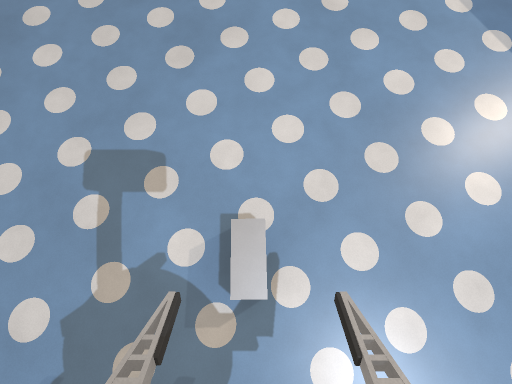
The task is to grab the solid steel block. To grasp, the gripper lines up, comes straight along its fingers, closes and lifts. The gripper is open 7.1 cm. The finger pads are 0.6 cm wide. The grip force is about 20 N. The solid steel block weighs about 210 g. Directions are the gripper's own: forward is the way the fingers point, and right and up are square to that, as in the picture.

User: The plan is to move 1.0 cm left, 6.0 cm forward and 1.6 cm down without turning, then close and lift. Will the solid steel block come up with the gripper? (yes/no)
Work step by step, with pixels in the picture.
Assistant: Open fingertips: (192, 244) and (294, 244)
Their height above the table: 0.9 cm
Way in: clear.
The fingers overlap it by 2.5 cm from their tips.
Width at the pads: 2.1 cm
Once gripped, the pads press on it head-on.
Weight: about 210 g
Center of mass: (249, 258)
The pads can hold that.
Answer: yes

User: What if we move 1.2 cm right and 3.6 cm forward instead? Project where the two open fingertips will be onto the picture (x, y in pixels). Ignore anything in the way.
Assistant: (216, 246) and (338, 246)

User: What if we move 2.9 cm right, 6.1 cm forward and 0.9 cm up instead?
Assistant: (247, 212) and (355, 211)
